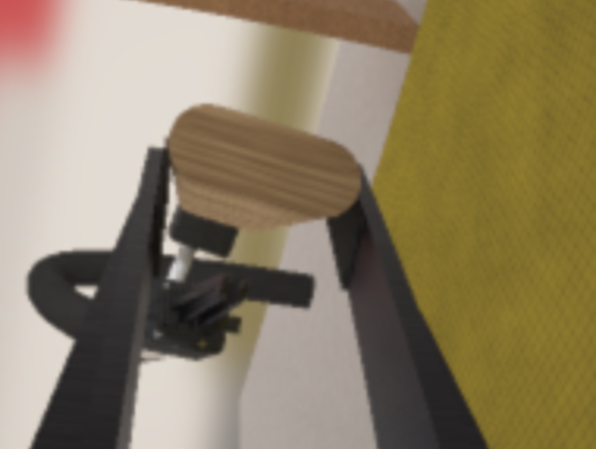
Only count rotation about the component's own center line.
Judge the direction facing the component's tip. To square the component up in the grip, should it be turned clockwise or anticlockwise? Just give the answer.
clockwise

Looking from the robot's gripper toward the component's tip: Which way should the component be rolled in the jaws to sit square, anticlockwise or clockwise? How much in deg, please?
13 degrees anticlockwise
